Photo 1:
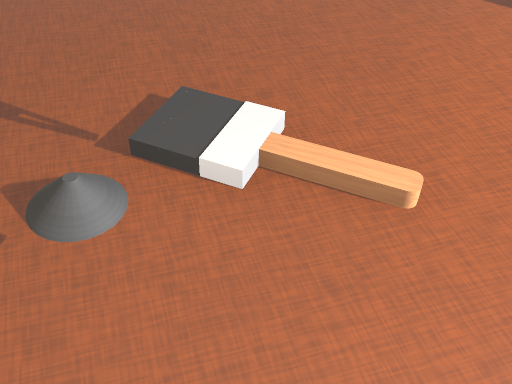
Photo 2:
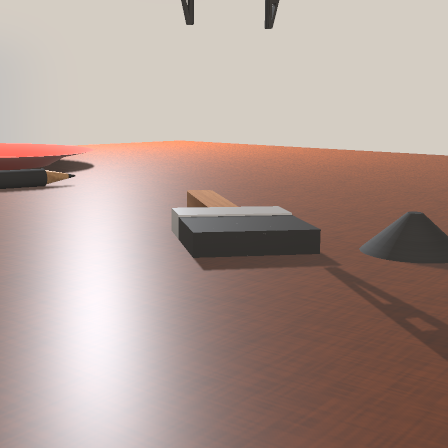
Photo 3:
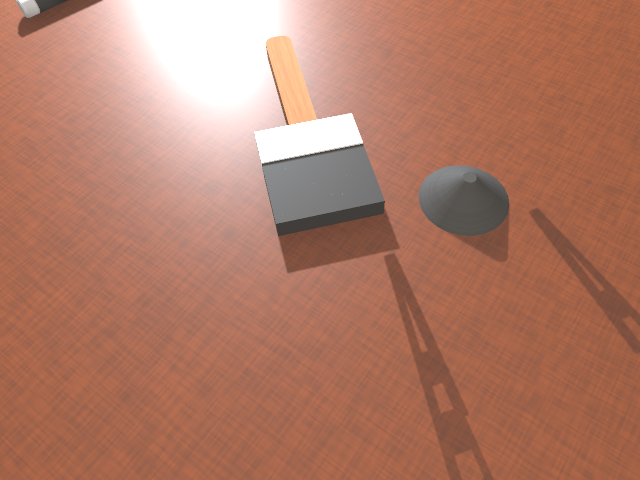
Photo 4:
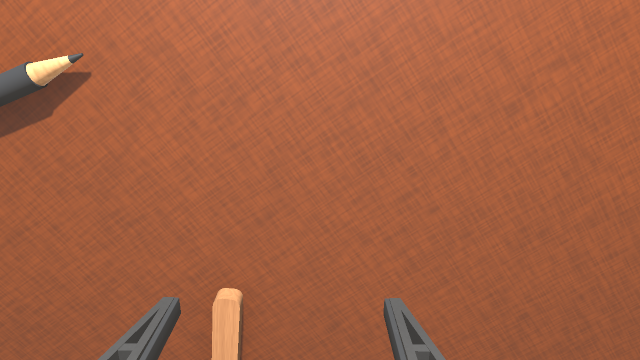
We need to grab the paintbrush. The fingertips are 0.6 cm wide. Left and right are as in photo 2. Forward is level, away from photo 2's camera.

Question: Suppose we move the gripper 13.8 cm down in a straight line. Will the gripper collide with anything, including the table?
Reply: Yes
